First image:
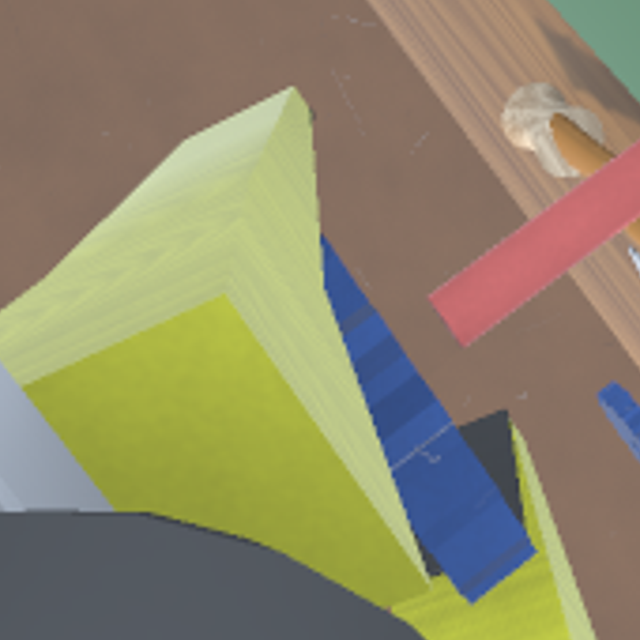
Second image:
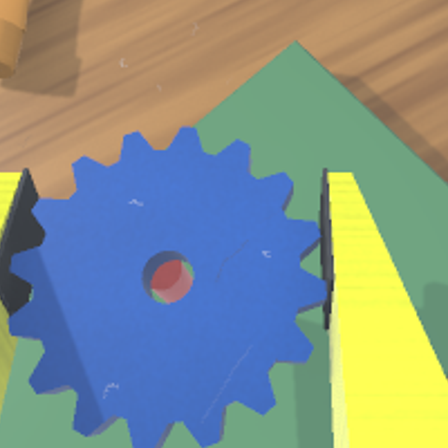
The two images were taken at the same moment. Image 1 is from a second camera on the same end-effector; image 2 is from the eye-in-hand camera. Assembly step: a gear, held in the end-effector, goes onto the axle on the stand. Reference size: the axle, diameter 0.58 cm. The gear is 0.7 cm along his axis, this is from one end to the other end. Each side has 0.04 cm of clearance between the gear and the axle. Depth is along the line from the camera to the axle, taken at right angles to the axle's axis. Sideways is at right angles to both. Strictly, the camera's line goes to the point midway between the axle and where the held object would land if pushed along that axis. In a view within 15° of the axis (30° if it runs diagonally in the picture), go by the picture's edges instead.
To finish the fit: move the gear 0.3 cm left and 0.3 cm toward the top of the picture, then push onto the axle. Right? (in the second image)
Yes. It's already straight, so go ahead.
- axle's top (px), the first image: [444, 322]
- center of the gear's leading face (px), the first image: [396, 349]
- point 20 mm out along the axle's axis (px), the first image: [276, 448]
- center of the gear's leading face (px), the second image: [175, 284]
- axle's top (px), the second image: [161, 269]
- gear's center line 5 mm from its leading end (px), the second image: [170, 279]
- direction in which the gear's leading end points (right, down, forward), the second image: [0.00, 0.39, 0.92]
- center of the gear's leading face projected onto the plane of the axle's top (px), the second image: [180, 290]
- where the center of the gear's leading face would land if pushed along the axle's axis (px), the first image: [442, 315]

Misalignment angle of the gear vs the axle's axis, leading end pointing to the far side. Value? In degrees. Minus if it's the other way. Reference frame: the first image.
1
